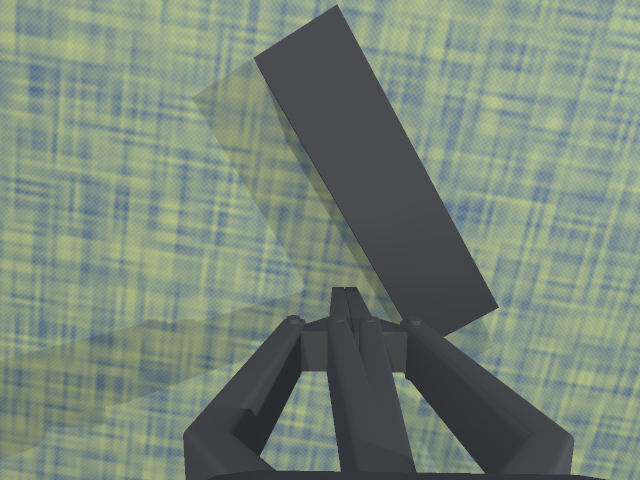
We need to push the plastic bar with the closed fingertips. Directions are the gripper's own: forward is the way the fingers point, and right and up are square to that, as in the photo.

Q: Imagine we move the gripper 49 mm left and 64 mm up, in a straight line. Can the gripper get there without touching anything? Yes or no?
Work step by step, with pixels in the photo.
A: Path of the gripper's tip: (344, 301) to (239, 164)
Height above the table: 8 mm to 8 mm
Nothing is in the way.
Answer: Yes

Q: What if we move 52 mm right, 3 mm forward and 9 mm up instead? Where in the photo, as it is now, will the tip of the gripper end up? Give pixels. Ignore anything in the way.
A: (452, 282)

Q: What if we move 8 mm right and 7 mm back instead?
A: (362, 306)
